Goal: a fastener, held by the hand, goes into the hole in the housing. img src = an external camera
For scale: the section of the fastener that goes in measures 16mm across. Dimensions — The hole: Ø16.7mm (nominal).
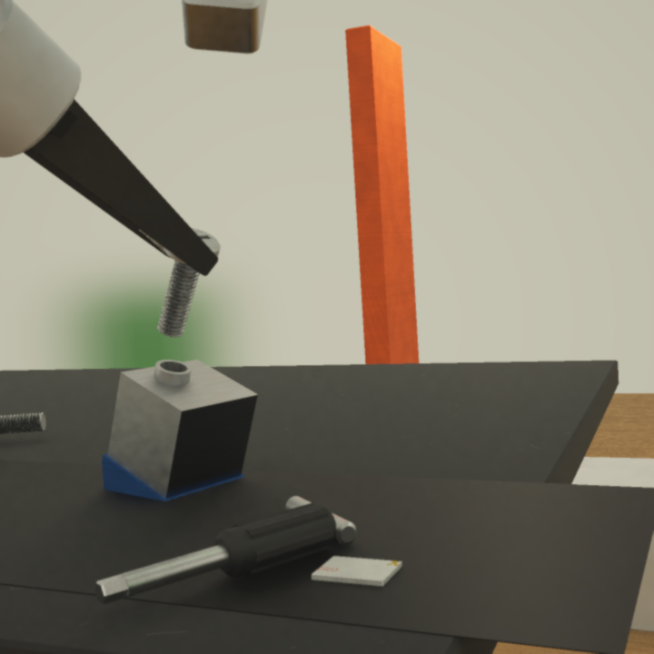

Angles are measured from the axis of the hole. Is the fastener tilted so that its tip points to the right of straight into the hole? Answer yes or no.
no
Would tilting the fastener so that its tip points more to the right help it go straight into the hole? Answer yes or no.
yes
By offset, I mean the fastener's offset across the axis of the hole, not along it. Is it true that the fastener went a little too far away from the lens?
No
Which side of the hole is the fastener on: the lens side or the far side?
the lens side
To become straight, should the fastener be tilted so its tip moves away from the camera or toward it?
It should be tilted so its tip moves toward the camera.
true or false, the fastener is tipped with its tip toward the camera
false
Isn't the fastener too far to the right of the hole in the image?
No
